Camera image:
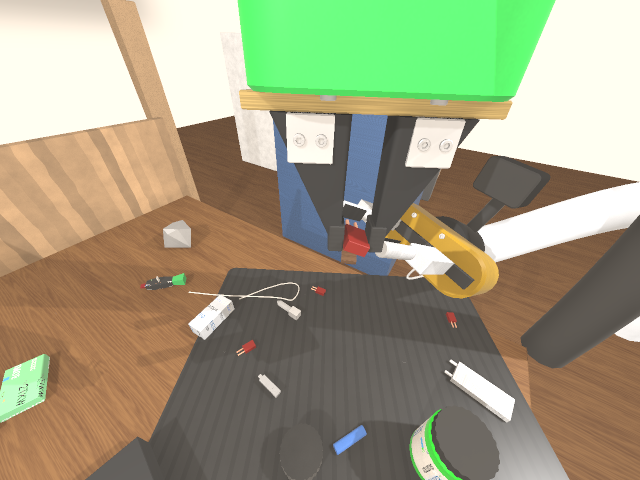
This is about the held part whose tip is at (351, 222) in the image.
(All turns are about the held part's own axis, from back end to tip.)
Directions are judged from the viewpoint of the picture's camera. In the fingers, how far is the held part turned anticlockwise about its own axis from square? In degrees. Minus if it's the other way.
-20

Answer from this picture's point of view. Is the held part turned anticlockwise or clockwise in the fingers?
Clockwise
